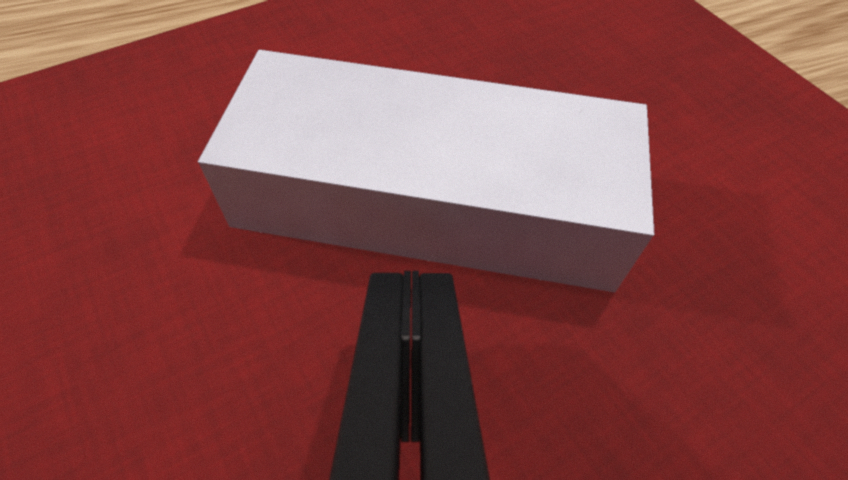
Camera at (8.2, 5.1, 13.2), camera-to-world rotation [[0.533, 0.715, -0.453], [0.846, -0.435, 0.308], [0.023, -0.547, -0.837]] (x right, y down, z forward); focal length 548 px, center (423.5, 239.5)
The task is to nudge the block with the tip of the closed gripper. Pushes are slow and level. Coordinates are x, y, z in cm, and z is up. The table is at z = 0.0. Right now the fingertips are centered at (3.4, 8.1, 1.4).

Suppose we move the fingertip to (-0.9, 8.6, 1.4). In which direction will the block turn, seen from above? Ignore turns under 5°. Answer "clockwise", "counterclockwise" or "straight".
clockwise

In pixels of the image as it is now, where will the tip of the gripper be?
(343, 182)

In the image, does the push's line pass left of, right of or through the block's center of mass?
Left of it
